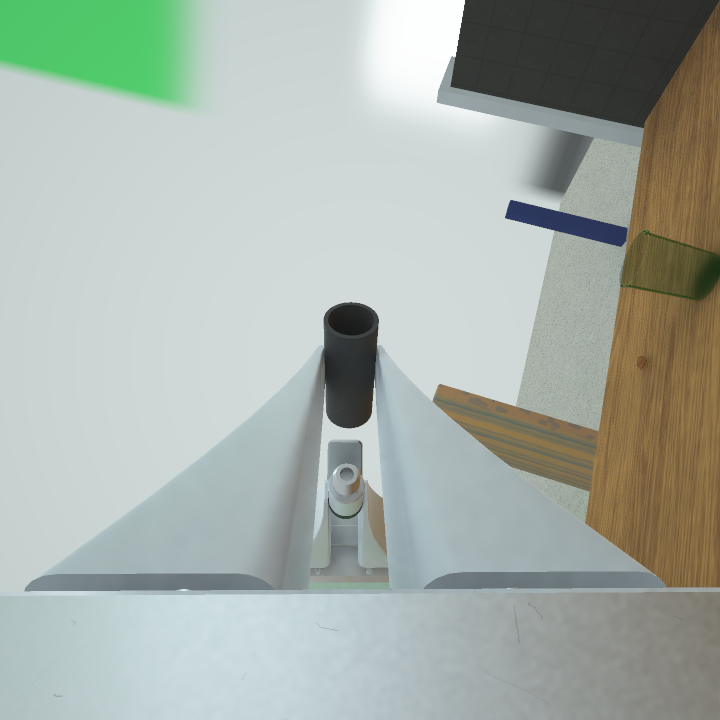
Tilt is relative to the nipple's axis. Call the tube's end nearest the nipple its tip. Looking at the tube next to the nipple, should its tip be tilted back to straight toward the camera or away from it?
Its tip should be tilted back away from the camera.
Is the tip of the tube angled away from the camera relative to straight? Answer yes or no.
no
